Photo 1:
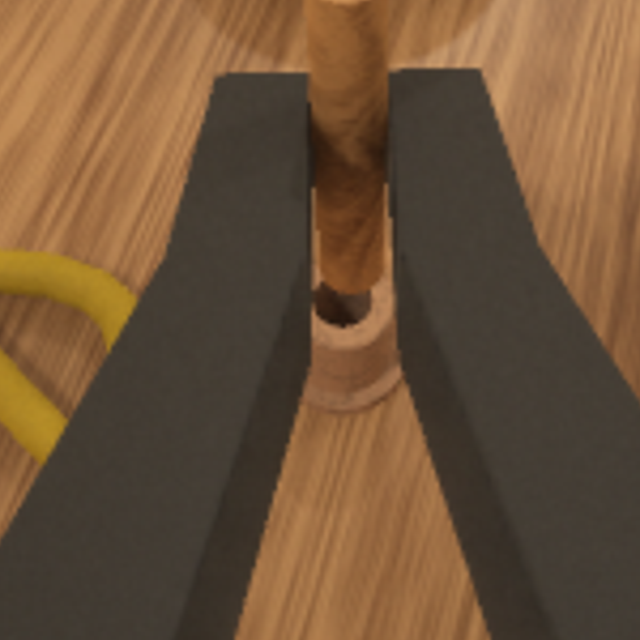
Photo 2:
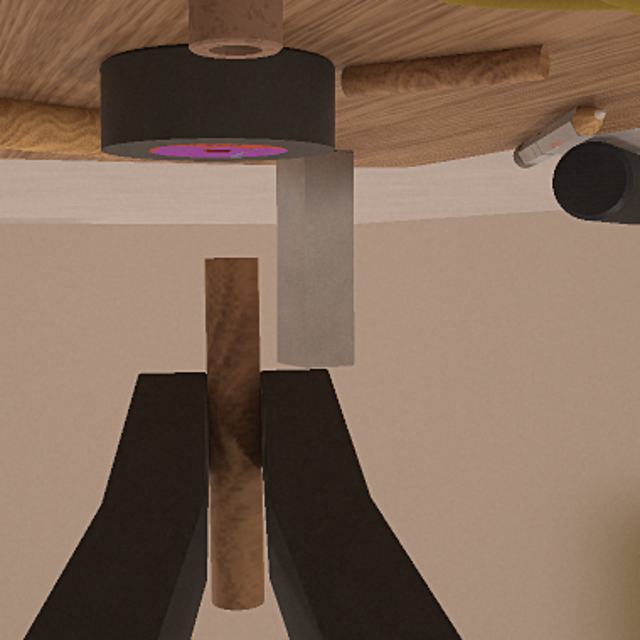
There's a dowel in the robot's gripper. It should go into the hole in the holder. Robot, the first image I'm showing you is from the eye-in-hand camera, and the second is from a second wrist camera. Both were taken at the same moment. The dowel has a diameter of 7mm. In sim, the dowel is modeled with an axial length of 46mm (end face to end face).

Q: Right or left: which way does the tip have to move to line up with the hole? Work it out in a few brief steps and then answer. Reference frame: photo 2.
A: Tip at [231, 258], hole at [235, 50]
Gap along the axis ≈ 29.0 mm
Pushed straight in, it lands at [229, 32]
Its miss has a component of 5.9 px left
Scale that way ≈ 7.44 px/mm
Offset = 5.9 / 7.44 = 0.8 mm
=> Right
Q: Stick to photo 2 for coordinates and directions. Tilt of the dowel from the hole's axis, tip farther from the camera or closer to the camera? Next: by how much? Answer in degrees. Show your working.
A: Tip at [231, 258]
30 mm back along its center line: [235, 485]
If it were straight, that would be at [232, 486]
The difference has a component of 0.9 px farther from the camera
At about 1.68 px/mm, that's 0.9 / 1.68 = 0.5 mm
Its back end leans asin(0.5 / 30) = 1° that way, so its tip points closer to the camera
=> 1° closer
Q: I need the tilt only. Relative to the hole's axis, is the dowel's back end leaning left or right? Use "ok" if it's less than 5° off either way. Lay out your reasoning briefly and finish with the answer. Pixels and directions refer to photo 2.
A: Tip at [231, 258]
30 mm back along its center line: [235, 485]
If it were straight, that would be at [232, 486]
The difference has a component of 3.1 px right
At about 7.59 px/mm, that's 3.1 / 7.59 = 0.4 mm
Its back end leans asin(0.4 / 30) = 1° that way, so its tip points left
=> ok
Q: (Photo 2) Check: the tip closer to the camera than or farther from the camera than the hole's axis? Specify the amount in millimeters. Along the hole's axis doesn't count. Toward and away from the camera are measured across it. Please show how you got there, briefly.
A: Photo 2: tip at [231, 258], hole at [235, 50]
Photo 1: tip at [352, 264], hole at [342, 300]
Let g be the gap along the axis, d the offset away from photo 2's camera, and s the offset to the right in photo 2
s ≈ -0.8 mm
In photo 2 it looks 26.3 mm out along the axis: 0.98 g + 0.19 d = 26.3
In photo 1 it looks 3.7 mm out along the axis: 0.48 g + 0.88 d - 0.02 s = 3.7
Solving: g = 29.1 mm, d = -11.7 mm
=> 11.7 mm closer
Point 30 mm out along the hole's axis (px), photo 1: [342, 165]
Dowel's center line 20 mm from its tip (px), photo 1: [350, 153]
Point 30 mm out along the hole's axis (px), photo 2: [237, 264]
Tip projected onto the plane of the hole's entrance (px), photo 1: [351, 388]
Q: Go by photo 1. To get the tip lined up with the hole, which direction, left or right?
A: Left
